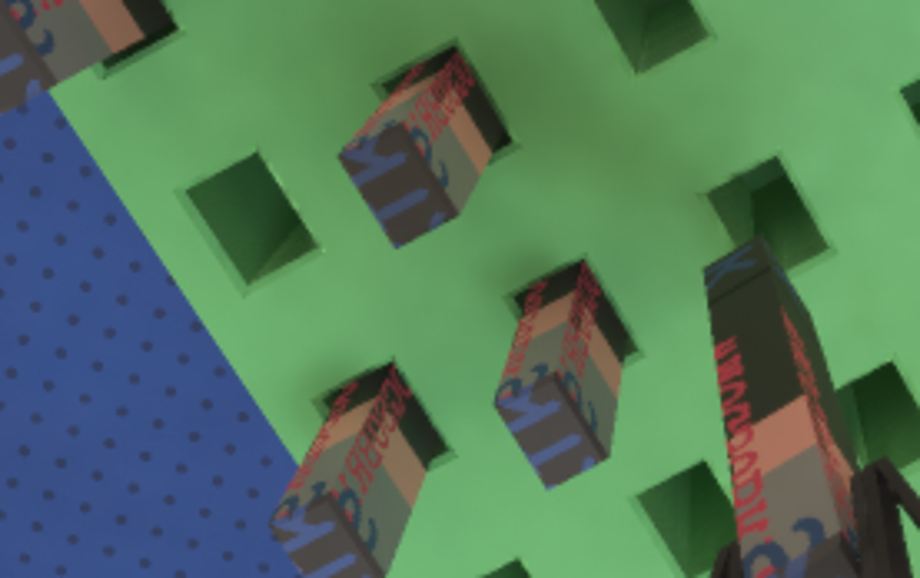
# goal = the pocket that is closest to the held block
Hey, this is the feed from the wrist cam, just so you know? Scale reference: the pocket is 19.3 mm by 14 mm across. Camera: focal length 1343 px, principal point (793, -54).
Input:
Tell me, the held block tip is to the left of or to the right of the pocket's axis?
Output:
Left

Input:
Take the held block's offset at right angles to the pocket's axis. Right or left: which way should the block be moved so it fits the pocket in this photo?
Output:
right

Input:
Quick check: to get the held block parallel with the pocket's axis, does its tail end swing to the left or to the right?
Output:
Left

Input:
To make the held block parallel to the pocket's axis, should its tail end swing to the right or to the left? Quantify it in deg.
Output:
3° left

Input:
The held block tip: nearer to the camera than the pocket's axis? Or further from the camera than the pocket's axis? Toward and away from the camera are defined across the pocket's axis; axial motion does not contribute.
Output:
Further

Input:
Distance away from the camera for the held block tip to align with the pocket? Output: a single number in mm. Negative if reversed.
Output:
-3

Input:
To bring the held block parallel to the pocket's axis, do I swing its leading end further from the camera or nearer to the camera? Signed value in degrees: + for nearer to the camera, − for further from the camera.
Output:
1

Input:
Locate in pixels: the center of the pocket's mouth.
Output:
(768, 223)

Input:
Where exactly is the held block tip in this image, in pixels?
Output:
(756, 289)

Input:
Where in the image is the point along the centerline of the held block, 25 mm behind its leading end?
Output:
(772, 358)

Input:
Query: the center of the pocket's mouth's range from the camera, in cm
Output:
23.5 cm

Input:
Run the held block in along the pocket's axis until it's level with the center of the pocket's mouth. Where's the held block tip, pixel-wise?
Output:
(753, 244)
